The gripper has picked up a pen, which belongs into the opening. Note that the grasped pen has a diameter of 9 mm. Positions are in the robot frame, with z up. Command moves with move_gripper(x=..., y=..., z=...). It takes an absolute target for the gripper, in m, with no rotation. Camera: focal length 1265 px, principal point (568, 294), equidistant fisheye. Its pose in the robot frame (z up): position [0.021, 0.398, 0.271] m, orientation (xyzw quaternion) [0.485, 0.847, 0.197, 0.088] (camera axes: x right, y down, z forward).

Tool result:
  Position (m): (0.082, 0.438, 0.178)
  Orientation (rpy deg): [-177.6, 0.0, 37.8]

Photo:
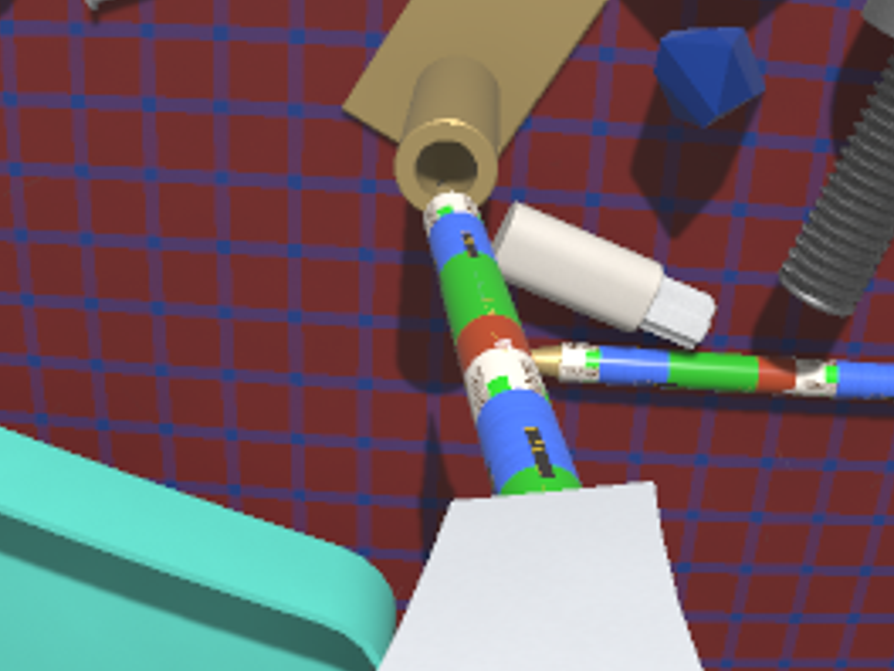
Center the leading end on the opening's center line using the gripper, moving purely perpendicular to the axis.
move_gripper(x=0.083, y=0.439, z=0.178)

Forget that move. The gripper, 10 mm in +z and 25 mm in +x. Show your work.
Now at (0.082, 0.438, 0.178)
Move by (0.025, 0.000, 0.010)
x: 0.082 + 0.025 = 0.107
y: 0.438 + 0.000 = 0.438
z: 0.178 + 0.010 = 0.188
Final answer: move_gripper(x=0.107, y=0.438, z=0.188)
